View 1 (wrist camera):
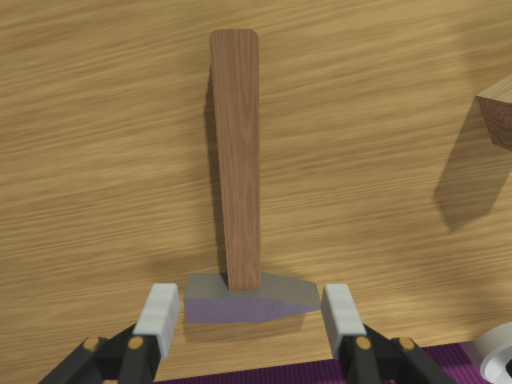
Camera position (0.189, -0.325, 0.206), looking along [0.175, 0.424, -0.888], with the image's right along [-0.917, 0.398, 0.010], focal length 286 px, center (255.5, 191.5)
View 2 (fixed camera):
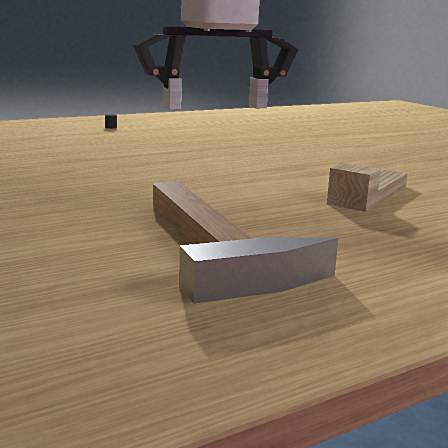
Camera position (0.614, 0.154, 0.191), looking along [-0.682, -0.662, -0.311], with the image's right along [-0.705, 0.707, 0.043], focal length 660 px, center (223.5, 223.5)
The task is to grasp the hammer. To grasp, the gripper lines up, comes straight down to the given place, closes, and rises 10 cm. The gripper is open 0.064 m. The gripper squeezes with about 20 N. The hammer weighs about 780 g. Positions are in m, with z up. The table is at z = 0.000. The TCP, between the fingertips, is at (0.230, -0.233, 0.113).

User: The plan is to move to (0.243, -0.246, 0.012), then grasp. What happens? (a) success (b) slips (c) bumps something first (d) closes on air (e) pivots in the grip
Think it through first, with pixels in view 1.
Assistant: Open fingertips: (186, 184) and (271, 185)
Their height above the table: 0.012 m
Way in: clear.
The fingers overlap it by 0.011 m from their tips.
Width at the pads: 0.028 m
Once gripped, the pads press on it about 5° from head-on.
Weight: about 780 g
Center of mass: (241, 287), 0.102 m horizontally from the middle of where it's gripped
That's more twist than the pads can resist.
Answer: e
